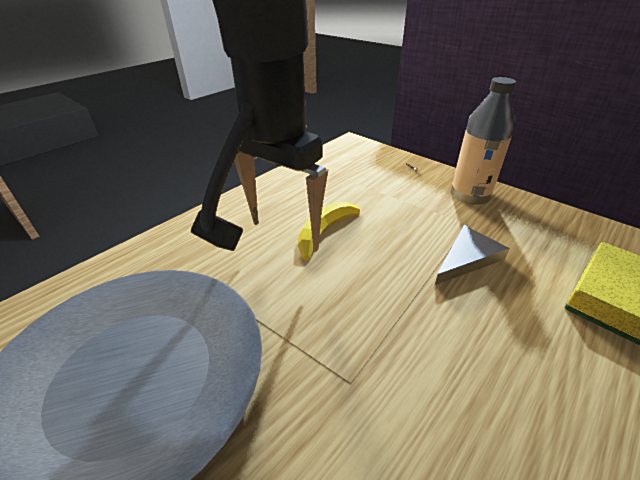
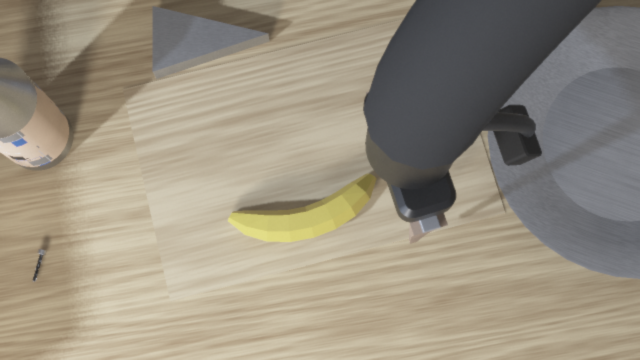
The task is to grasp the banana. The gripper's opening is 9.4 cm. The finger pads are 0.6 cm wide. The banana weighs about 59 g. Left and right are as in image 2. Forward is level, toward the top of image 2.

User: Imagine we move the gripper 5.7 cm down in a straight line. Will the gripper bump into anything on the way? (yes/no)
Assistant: yes
